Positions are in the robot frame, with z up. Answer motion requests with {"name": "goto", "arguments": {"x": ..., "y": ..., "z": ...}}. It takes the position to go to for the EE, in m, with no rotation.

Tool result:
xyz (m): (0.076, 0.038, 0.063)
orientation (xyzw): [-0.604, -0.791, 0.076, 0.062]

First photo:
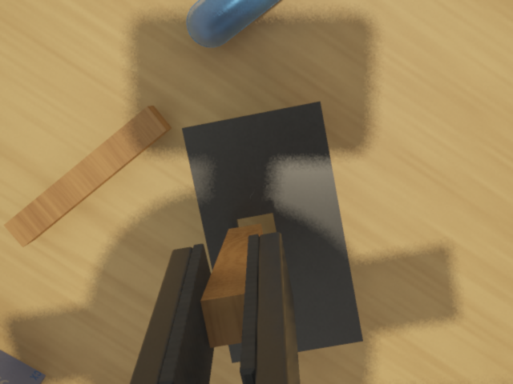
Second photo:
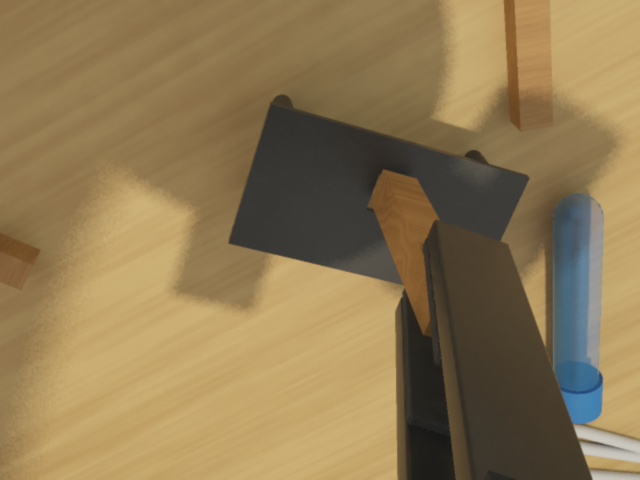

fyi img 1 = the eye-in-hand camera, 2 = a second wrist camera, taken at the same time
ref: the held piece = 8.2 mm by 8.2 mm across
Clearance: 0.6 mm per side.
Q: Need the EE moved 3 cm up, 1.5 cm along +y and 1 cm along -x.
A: {"name": "goto", "arguments": {"x": 0.066, "y": 0.053, "z": 0.093}}
